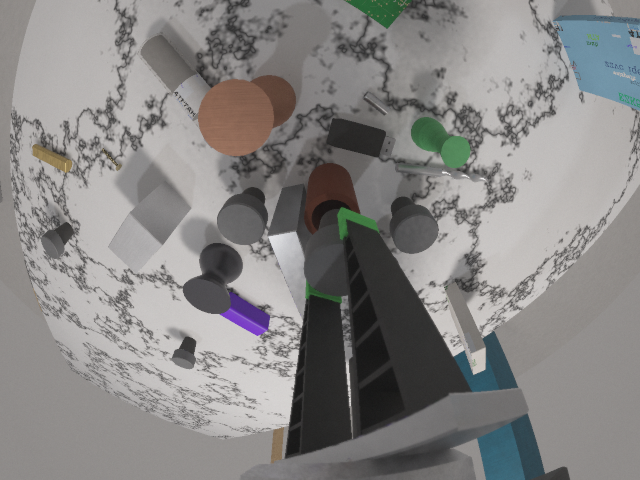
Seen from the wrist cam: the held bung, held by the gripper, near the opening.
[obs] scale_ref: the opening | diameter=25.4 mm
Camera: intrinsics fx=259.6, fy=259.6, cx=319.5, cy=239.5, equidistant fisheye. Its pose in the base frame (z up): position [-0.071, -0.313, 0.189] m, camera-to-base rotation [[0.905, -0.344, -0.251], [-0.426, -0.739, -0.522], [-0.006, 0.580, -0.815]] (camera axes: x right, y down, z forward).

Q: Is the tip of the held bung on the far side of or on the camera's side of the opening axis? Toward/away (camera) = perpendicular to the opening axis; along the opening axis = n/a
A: Far side
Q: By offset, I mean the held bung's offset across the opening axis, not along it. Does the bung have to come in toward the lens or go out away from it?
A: in
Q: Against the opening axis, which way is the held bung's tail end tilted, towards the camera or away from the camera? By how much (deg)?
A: 0 deg
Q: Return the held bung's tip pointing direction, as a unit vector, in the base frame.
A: [0.00, 0.00, -1.00]
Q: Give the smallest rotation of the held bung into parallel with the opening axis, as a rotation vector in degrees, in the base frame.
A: [0, 0, 0]
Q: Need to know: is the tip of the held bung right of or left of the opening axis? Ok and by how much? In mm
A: 3 mm right
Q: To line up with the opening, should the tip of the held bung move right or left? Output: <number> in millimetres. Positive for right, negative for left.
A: -3
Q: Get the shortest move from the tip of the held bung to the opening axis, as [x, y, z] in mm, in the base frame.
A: [-1.8, 2.3, 0.0]
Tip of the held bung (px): x=337, y=223
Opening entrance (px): x=332, y=218
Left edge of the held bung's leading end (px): x=320, y=225
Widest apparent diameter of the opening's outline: 42 px
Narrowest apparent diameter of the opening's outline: 36 px
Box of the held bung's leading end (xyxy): [320, 208, 353, 237]
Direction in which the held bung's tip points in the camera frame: [0.01, -0.58, 0.81]
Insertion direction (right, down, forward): [0.01, -0.58, 0.81]
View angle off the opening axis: 31 deg
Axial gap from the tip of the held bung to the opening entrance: 4 mm
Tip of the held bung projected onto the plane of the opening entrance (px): x=336, y=220
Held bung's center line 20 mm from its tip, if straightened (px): x=338, y=243
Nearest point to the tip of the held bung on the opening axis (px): x=332, y=221
